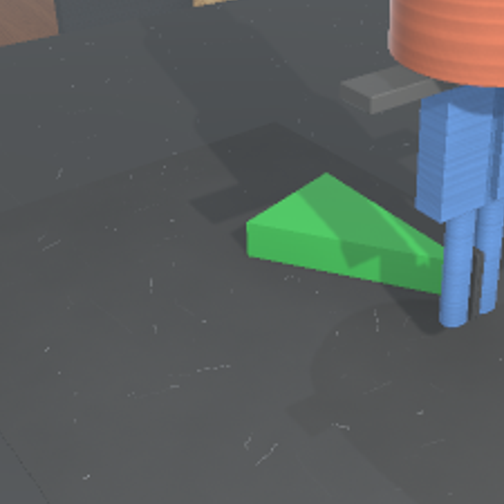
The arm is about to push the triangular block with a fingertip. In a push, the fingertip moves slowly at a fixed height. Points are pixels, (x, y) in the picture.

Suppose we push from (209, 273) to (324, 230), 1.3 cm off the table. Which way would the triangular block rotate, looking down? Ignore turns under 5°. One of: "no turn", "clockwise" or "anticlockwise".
clockwise
